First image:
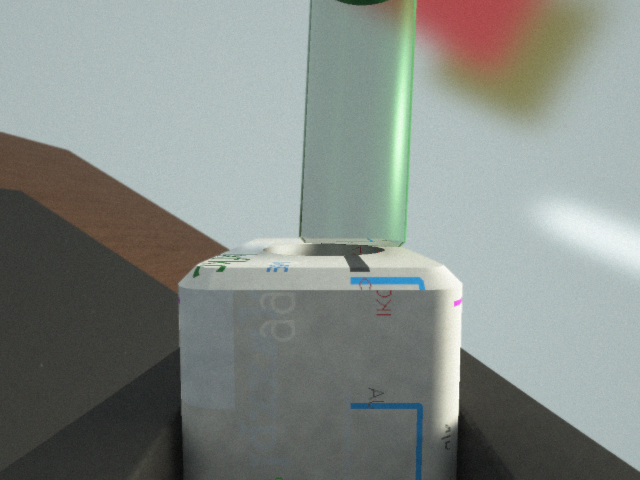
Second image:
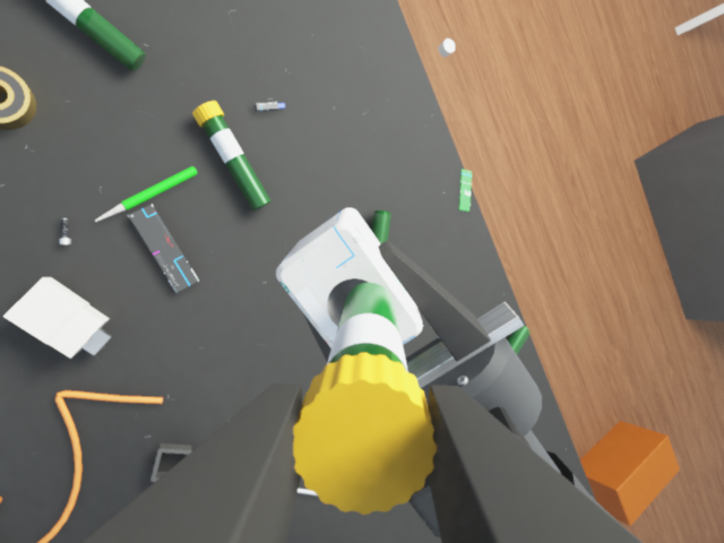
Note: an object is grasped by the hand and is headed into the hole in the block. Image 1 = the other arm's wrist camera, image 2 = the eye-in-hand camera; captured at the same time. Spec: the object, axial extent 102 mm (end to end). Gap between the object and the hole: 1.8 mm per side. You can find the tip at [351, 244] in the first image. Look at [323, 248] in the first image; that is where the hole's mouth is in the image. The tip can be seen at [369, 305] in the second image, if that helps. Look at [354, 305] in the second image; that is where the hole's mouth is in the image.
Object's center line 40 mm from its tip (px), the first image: [361, 28]
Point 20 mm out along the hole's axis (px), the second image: [353, 324]
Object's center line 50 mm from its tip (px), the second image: [367, 346]
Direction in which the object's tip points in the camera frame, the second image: [0.03, -0.15, 0.99]
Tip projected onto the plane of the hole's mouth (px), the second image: [369, 304]
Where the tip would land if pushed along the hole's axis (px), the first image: [351, 250]

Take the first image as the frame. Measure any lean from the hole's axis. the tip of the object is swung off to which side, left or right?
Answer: left

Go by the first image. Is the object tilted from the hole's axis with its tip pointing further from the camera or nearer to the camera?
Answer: Nearer

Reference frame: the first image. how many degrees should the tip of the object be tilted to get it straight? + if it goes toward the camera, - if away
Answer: -5.5°

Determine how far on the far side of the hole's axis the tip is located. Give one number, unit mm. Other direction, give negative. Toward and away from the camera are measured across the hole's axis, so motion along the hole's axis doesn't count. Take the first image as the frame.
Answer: -3

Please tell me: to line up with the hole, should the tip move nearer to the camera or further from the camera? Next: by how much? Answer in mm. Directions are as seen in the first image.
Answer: Further, 3 mm

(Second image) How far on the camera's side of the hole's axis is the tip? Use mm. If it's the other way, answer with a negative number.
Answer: 1

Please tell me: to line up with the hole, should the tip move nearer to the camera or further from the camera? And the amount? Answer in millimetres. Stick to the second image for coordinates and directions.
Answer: Further, 1 mm

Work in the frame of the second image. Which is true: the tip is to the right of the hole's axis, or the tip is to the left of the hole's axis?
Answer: Right
